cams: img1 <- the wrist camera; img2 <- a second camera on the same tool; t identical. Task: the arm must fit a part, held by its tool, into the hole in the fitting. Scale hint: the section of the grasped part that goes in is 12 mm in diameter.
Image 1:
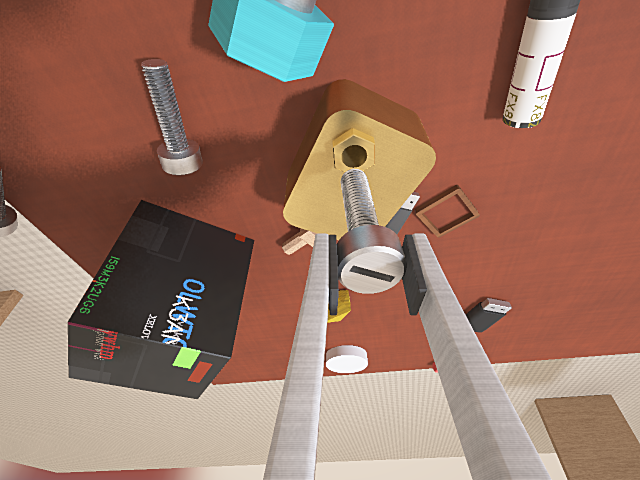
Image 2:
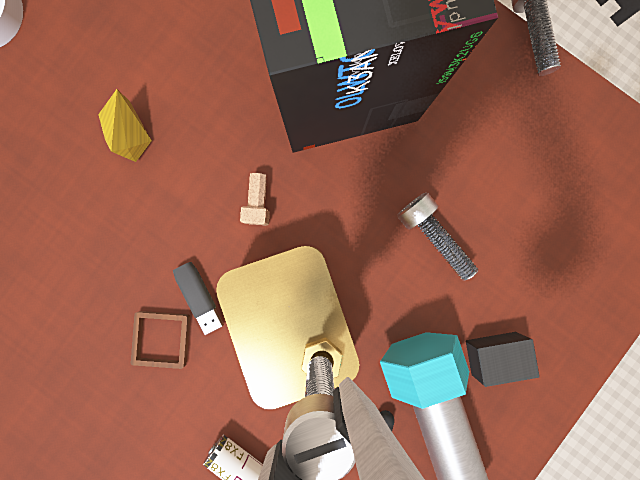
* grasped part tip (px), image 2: (319, 368)
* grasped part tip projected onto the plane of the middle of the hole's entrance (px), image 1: (351, 161)
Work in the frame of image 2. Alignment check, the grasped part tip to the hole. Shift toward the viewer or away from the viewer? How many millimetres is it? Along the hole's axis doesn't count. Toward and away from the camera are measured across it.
2.7 mm away
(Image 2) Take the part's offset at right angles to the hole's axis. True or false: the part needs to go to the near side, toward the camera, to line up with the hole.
False
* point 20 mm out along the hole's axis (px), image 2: (321, 378)
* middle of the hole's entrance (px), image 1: (354, 156)
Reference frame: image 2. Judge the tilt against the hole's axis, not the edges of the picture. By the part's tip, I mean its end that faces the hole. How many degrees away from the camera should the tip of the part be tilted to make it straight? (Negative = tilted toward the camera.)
4°
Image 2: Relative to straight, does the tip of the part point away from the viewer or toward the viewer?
toward
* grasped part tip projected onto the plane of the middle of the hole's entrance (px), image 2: (319, 357)
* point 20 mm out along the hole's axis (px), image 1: (357, 181)
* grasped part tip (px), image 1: (353, 179)
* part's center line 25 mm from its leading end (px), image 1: (360, 214)
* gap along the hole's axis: 14.8 mm
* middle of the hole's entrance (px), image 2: (321, 362)
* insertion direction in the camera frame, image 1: [0.00, -0.72, 0.69]
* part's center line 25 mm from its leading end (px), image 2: (319, 396)
